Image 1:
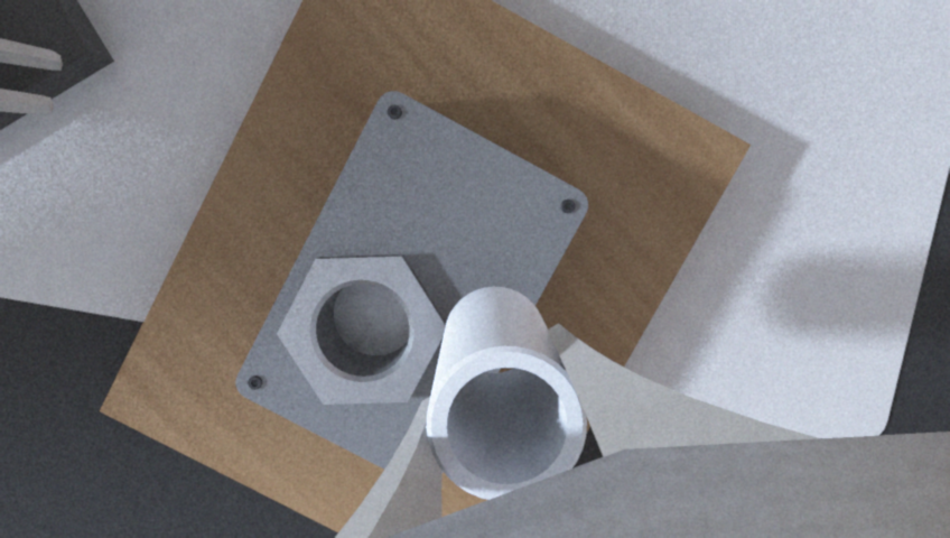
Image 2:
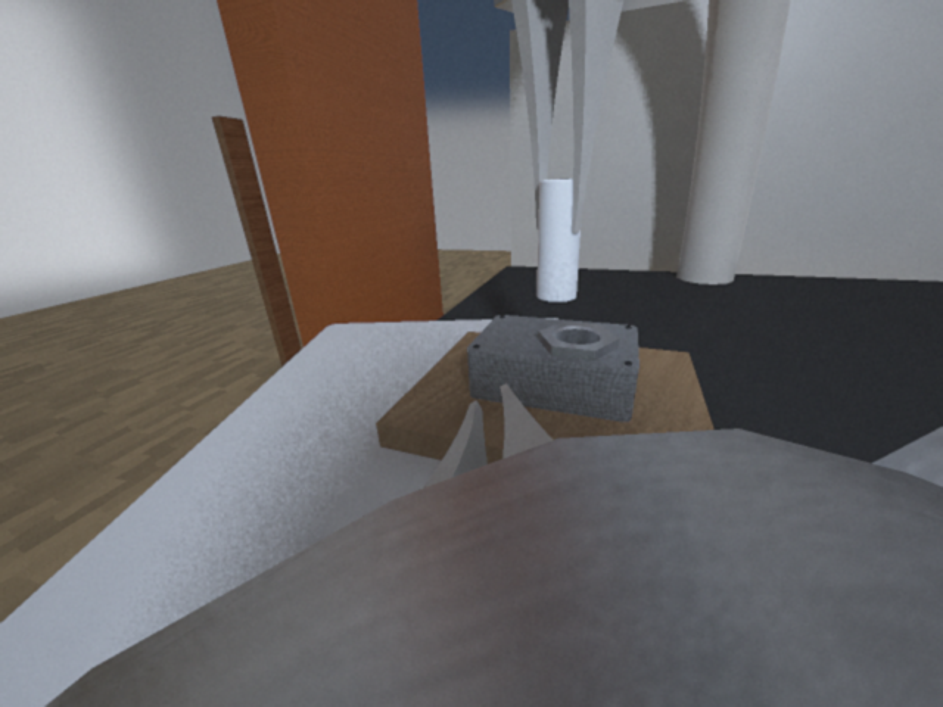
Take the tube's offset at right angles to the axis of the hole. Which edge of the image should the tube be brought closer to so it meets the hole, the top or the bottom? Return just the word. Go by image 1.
bottom
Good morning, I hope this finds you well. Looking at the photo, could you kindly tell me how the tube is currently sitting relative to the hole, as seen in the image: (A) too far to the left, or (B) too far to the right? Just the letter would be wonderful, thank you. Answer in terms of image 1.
B
